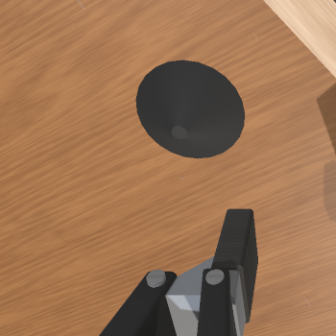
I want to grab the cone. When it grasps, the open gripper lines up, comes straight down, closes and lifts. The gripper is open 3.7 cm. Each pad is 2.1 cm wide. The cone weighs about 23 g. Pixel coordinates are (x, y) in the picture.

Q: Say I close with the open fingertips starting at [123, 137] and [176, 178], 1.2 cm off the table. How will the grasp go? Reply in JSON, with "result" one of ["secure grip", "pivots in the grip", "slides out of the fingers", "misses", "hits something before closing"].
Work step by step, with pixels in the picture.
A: Way in: clear.
Between the pads: nothing. They close 0.4 cm short of it.
Answer: {"result": "misses"}
